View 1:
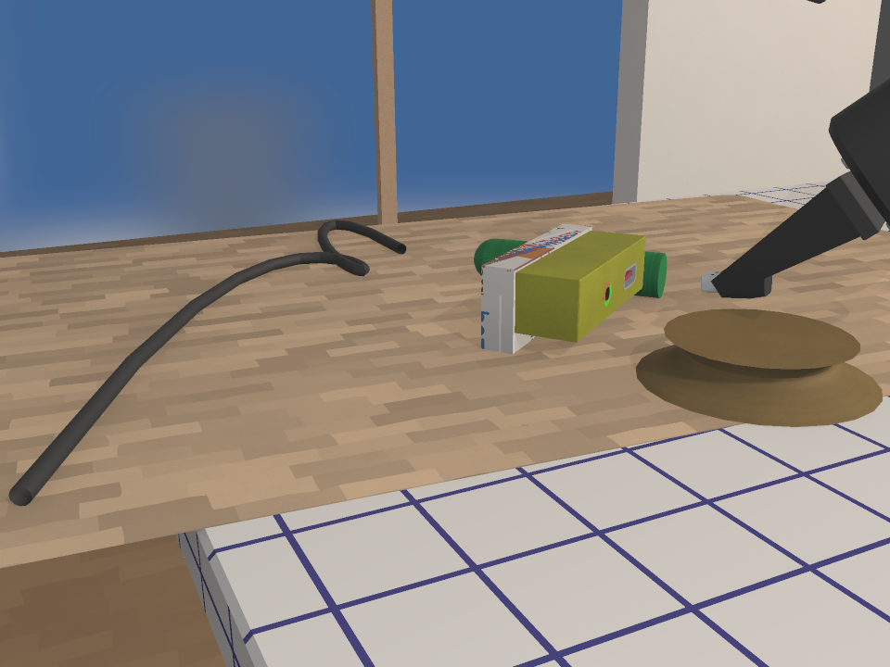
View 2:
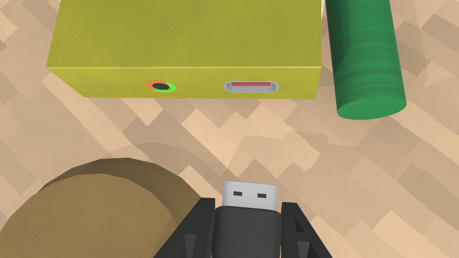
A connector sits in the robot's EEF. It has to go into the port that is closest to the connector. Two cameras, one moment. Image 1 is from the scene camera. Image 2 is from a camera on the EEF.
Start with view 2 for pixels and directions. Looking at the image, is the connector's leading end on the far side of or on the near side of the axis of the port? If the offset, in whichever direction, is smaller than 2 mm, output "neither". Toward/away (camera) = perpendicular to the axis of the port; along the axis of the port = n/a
neither
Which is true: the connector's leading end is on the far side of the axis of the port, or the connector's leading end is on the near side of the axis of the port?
Near side
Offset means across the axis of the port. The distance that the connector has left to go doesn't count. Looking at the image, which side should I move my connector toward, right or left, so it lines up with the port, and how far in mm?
Left, 1.4 mm
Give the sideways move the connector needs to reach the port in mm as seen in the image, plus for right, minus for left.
-1.4 mm
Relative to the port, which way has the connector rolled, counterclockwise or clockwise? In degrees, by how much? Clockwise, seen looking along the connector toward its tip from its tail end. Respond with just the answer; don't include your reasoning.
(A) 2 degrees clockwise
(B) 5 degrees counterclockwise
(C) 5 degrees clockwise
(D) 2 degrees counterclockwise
C
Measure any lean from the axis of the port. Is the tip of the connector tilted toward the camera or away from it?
away
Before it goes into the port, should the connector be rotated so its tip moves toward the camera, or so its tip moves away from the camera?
It should be rotated so its tip moves toward the camera.
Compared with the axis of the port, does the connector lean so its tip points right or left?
Right
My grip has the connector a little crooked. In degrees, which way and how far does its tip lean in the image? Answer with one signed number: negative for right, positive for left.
-2°
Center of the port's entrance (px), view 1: [630, 276]
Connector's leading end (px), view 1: [705, 281]
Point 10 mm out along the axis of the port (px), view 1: [651, 279]
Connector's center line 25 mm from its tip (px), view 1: [764, 283]
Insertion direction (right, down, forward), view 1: [-0.88, -0.14, 0.45]
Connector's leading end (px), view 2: [250, 185]
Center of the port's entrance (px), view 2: [251, 86]
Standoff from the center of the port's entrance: 33.7 mm
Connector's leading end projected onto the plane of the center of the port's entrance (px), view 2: [255, 85]
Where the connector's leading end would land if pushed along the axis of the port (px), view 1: [631, 273]
